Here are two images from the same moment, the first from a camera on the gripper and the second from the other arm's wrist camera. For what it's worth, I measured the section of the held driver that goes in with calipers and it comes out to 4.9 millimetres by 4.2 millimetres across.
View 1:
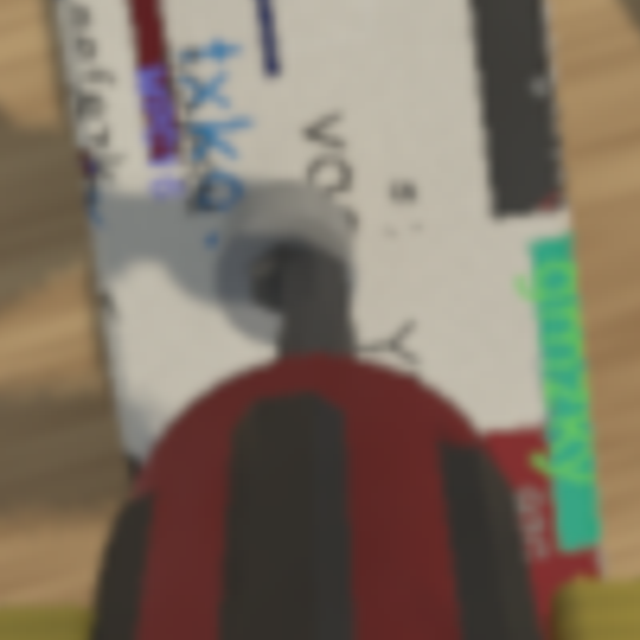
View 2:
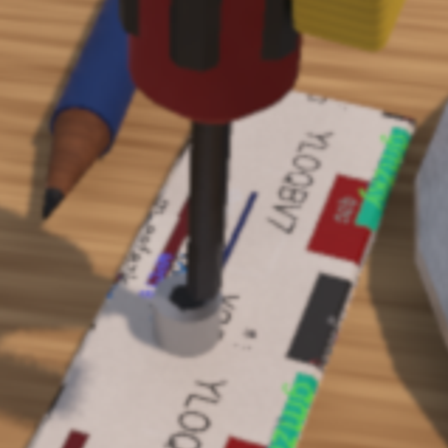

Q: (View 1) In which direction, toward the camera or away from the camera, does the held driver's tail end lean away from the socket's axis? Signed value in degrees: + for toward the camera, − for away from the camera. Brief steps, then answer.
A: If it were straight, the held driver would be seen about 20° from end-on
It's seen about 20° from end-on
Its tail end leans 20 - 20 = 0°
Final answer: 0
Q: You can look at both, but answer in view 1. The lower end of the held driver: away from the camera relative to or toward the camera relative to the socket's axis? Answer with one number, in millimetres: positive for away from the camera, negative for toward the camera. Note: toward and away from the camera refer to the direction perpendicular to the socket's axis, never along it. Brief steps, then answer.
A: View 1: tip at (316, 279), socket at (286, 281)
View 2: tip at (203, 290), socket at (187, 297)
Let g be the gap along the axis, d the offset away from view 1's camera, and s the offset to the right in view 1
s ≈ 1.9 mm
In view 1 it looks -0.1 mm out along the axis: 0.35 g + 0.94 d - 0.02 s = -0.1
In view 2 it looks 1.0 mm out along the axis: 0.69 g - 0.66 d - 0.29 s = 1.0
Solving: g = 1.6 mm, d = -0.7 mm
Final answer: -0.7
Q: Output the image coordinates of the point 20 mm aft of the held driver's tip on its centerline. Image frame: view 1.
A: (318, 405)
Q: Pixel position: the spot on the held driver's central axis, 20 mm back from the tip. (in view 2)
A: (209, 172)
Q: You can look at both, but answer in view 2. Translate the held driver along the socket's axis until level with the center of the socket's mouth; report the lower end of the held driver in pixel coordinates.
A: (203, 298)
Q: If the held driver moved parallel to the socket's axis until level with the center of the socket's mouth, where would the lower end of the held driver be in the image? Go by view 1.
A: (316, 271)
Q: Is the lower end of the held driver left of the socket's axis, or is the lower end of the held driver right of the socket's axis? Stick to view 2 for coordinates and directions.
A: right
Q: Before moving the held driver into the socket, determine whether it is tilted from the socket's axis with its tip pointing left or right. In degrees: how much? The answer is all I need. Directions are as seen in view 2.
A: 0°
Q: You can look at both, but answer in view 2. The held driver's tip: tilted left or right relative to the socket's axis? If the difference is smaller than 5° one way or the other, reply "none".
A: none
